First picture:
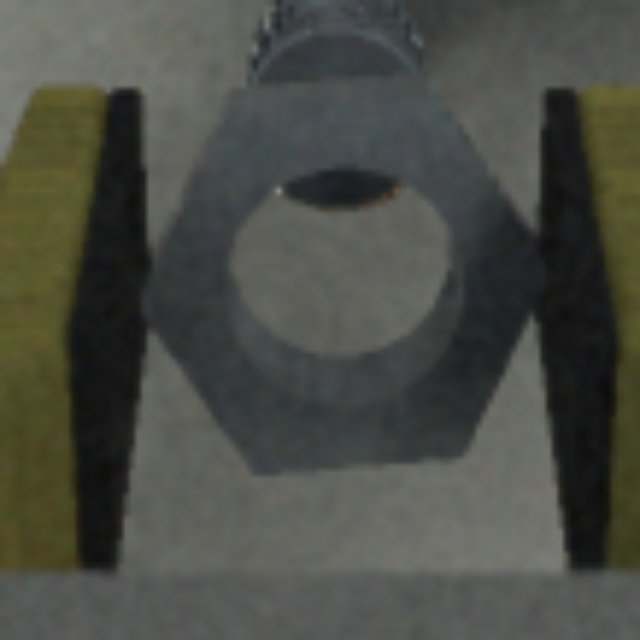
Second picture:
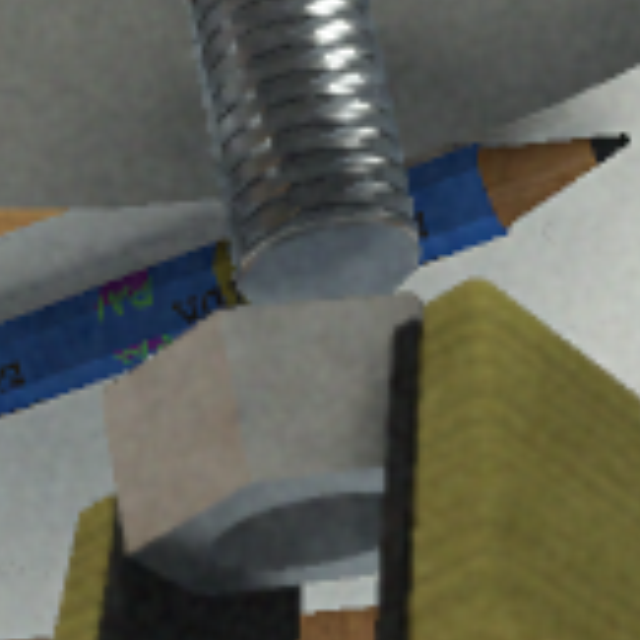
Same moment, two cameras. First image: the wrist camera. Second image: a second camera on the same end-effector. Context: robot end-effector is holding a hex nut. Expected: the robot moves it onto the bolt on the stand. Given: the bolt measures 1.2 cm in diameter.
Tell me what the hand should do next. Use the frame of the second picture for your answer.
Tilt the hex nut's rear end 3° toward the viewer, pivoting on its leading end. Shift the hex nut 3.8 mm to the right and 4.1 mm away from the viewer. Then slide it straight on.
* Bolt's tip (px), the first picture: [336, 120]
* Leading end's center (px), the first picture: [340, 246]
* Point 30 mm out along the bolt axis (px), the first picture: [335, 252]
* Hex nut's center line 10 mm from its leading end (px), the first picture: [344, 286]
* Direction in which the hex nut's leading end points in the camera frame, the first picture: [-0.02, -0.01, 1.00]
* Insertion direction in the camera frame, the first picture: [0.00, -0.06, 1.00]
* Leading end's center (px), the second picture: [285, 370]
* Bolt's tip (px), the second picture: [330, 274]
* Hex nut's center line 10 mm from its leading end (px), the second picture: [316, 529]
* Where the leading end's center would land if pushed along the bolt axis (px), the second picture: [263, 253]
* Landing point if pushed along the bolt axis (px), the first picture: [340, 212]

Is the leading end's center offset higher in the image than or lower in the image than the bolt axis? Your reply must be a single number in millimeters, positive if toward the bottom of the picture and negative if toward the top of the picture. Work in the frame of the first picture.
5.6

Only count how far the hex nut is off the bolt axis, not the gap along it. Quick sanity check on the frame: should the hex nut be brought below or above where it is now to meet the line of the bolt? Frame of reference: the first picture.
Above
